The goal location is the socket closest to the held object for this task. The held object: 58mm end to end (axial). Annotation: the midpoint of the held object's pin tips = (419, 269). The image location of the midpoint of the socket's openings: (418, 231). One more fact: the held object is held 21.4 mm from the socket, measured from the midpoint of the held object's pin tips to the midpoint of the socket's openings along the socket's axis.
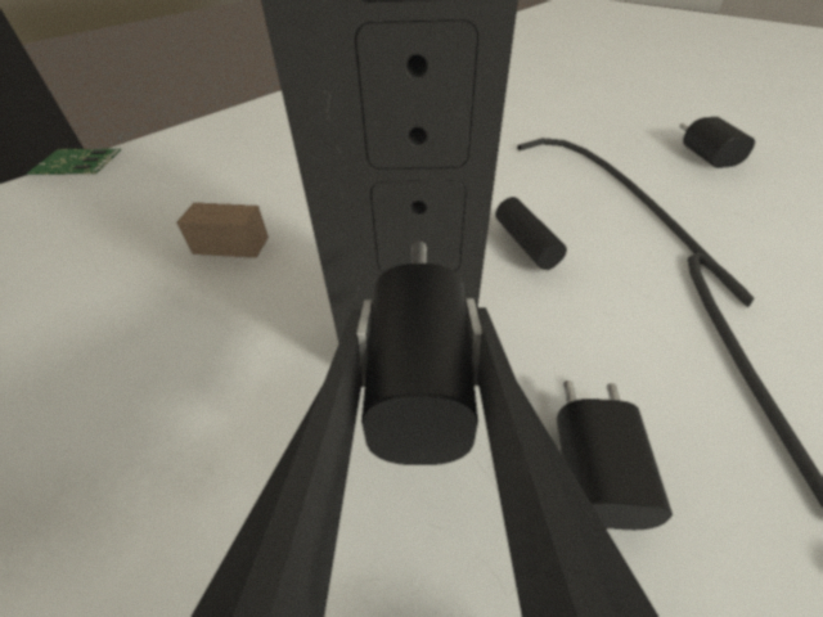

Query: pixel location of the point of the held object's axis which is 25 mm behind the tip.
(419, 327)
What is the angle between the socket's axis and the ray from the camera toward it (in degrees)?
35
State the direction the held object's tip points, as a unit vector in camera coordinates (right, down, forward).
[0.01, -0.72, 0.70]
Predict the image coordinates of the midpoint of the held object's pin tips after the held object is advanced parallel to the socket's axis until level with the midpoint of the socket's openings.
(418, 230)
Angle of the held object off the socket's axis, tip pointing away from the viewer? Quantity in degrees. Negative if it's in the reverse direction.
0
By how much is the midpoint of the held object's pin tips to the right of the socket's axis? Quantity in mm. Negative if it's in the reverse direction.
0.0
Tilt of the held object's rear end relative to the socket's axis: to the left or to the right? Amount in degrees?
0 degrees
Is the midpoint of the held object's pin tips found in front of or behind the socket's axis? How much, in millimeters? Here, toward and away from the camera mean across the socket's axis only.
0.4 mm in front
